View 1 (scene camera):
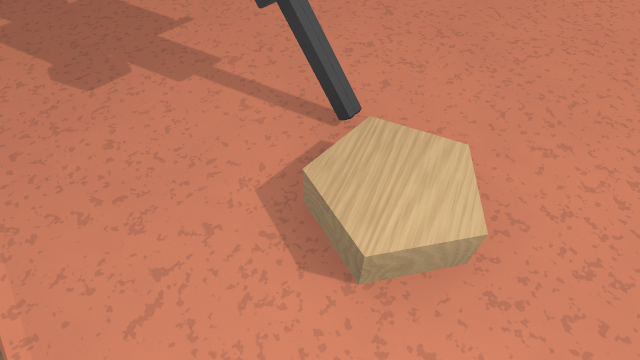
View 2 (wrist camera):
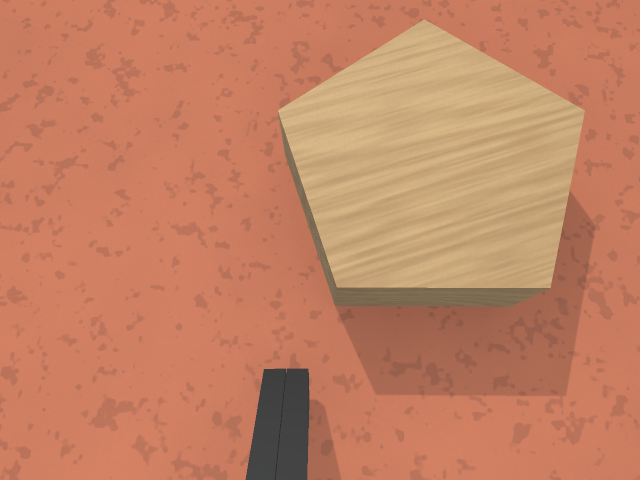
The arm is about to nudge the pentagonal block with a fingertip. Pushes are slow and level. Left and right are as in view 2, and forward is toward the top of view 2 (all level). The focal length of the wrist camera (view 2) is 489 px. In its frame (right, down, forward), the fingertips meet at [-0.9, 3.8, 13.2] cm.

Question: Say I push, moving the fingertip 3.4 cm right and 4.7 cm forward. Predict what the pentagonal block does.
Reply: It slides along with almost no turn.

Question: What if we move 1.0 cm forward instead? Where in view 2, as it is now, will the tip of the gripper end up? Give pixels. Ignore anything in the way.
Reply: [288, 344]
